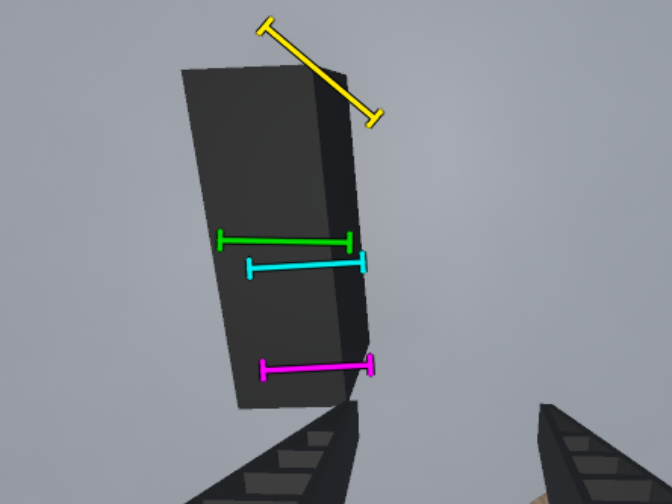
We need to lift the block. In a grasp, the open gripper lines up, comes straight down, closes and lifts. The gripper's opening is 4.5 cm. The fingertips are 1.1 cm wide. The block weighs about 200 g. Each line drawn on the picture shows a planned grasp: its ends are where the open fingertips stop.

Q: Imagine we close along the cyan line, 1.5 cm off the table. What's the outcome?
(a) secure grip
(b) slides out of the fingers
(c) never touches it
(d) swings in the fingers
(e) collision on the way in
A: a
